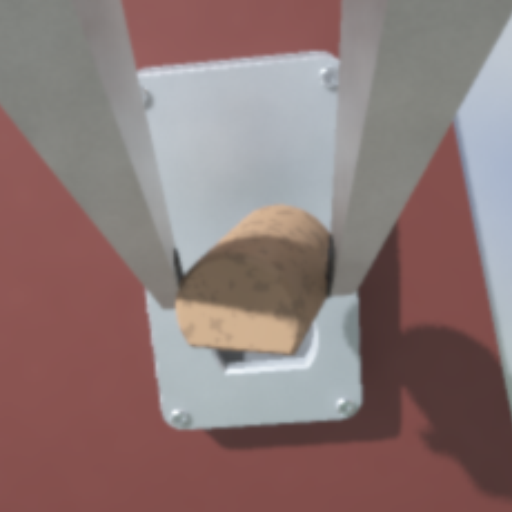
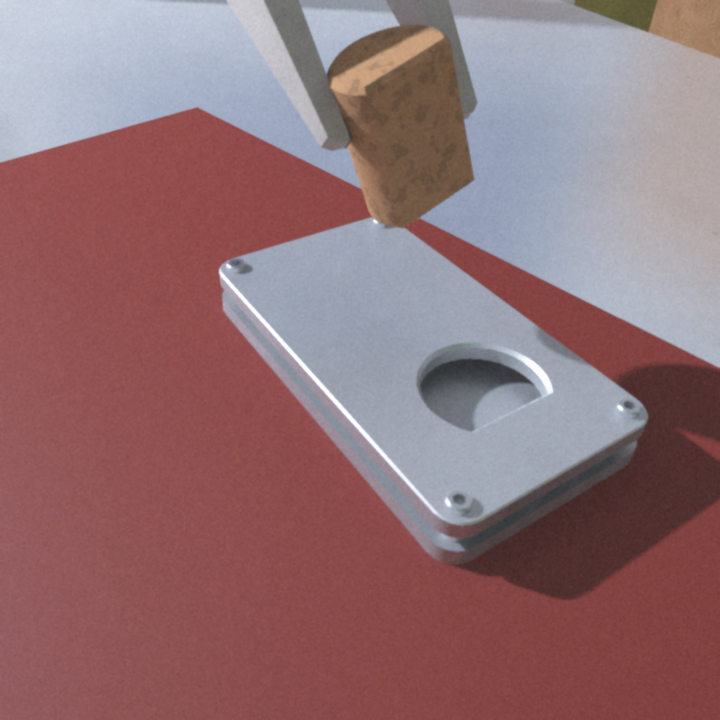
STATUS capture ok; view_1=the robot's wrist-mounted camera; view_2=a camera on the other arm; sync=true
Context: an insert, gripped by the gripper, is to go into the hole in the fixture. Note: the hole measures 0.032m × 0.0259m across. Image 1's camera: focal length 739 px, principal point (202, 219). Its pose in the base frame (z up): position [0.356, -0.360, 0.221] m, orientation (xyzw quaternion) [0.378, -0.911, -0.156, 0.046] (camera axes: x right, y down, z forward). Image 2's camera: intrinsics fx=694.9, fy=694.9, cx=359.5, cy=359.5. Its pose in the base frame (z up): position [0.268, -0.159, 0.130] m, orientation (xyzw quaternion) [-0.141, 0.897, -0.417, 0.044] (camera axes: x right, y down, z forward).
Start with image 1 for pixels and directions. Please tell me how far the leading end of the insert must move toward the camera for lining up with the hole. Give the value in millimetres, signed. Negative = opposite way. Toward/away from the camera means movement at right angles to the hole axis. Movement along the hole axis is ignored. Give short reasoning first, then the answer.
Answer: Image 1: leading end at (284, 257), hole at (263, 340)
Image 2: leading end at (421, 195), hole at (484, 385)
Let g be the gap along the axis, d the offset away from image 1's camera, and s the offset to the right in image 1
s ≈ 8.7 mm
In image 1 it looks -20.0 mm out along the axis: 0.47 g + 0.88 d - 0.03 s = -20.0
In image 2 it looks 44.7 mm out along the axis: 0.75 g - 0.41 d + 0.52 s = 44.7
Solving: g = 32.0 mm, d = -39.5 mm
So: -39.5

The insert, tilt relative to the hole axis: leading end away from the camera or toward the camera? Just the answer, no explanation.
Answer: Away

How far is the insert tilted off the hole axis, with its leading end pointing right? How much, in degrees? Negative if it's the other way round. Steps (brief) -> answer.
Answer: Leading end at (284, 257)
30 mm back along its center line: (248, 302)
If it were straight, that would be at (294, 309)
The difference has a component of 45.2 px left
At about 4.66 px/mm, that's 45.2 / 4.66 = 9.7 mm
Its back end leans asin(9.7 / 30) = 19° that way, so its leading end points right
So: +19

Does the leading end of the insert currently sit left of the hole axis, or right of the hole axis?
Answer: Right
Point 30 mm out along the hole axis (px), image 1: (268, 392)
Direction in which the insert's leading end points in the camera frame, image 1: [0.36, -0.28, 0.89]
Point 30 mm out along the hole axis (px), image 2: (505, 285)
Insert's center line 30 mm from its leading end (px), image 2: (394, 89)
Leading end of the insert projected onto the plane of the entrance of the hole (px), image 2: (410, 297)
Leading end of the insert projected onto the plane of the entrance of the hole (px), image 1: (276, 217)

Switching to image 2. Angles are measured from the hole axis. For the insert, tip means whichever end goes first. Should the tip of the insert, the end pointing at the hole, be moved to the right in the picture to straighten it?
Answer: No

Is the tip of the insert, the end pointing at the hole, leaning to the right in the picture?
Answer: Yes
